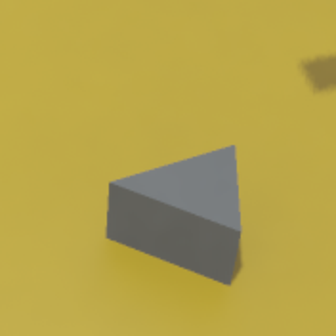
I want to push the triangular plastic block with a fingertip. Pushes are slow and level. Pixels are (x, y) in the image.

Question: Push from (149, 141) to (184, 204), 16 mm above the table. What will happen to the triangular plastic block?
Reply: It slides along with almost no turn.
